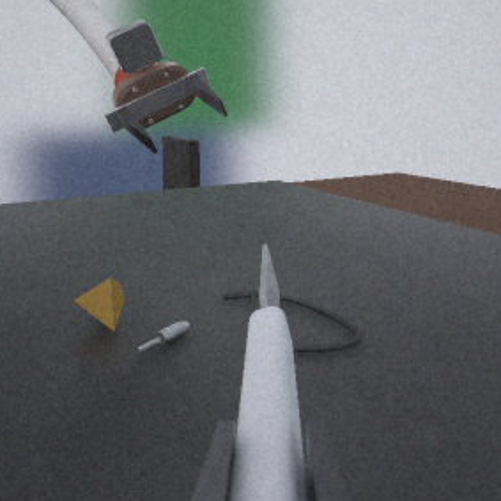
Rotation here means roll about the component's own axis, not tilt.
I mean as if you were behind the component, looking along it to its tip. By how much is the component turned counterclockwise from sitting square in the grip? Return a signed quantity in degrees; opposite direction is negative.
14
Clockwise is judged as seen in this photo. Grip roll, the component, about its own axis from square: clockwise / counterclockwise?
counterclockwise
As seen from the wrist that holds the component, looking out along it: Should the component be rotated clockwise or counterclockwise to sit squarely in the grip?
clockwise
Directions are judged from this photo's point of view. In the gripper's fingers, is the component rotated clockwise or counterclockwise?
counterclockwise
